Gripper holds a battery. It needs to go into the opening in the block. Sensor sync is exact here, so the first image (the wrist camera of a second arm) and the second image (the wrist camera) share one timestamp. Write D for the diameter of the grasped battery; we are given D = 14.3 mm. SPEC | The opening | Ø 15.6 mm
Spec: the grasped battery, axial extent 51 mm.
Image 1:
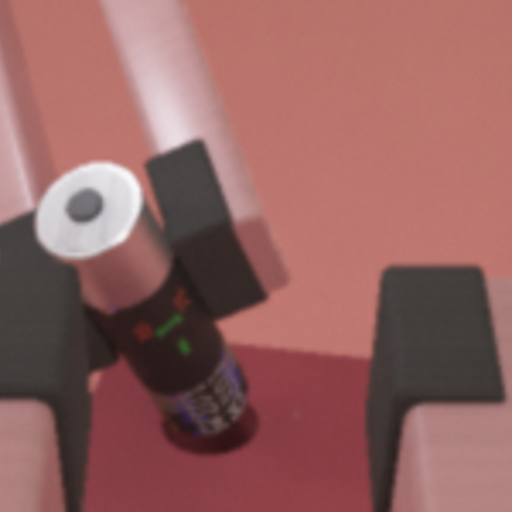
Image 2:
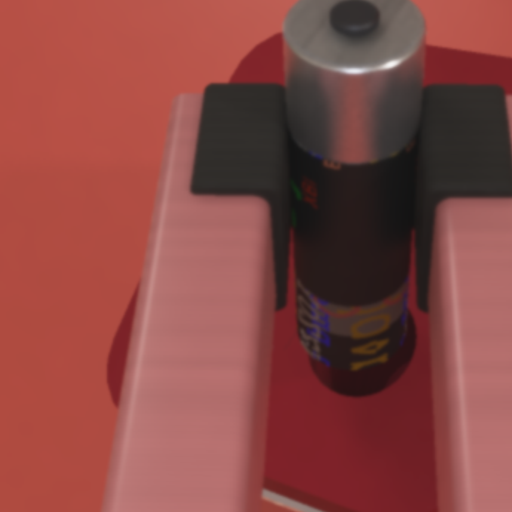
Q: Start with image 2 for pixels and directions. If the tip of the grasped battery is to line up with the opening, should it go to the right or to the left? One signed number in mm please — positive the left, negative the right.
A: +0.6
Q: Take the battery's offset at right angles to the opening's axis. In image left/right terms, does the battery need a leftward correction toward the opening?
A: Yes
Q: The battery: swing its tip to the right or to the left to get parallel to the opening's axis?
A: Right
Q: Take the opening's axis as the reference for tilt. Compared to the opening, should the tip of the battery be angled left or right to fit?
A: Right.
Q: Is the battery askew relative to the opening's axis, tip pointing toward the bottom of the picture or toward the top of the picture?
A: Down
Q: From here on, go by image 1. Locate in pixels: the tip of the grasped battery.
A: (205, 395)
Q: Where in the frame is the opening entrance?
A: (210, 423)
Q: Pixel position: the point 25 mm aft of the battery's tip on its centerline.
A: (152, 312)
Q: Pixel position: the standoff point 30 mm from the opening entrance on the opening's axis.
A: (204, 264)
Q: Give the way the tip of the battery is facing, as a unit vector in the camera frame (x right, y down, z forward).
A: [0.32, 0.46, 0.83]
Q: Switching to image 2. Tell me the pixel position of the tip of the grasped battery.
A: (351, 326)
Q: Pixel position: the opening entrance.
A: (361, 340)
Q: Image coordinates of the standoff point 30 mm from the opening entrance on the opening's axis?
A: (274, 259)
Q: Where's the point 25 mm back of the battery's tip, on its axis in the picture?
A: (352, 195)
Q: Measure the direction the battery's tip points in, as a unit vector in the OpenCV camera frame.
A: [0.02, 0.68, 0.73]
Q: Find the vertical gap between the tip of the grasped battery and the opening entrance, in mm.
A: 5.7 mm
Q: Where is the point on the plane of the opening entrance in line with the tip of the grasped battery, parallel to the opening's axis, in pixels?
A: (365, 340)
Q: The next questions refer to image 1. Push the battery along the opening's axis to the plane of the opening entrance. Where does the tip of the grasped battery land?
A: (206, 423)
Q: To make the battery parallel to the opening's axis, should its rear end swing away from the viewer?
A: Yes
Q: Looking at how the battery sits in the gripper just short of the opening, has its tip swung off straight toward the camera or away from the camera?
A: Its tip has swung 21° away from the camera.
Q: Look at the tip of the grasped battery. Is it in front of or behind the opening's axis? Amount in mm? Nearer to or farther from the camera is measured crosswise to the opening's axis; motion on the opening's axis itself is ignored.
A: In front, 0.1 mm
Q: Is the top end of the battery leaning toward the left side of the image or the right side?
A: Left side
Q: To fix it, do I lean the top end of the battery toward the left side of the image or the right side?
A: Right side
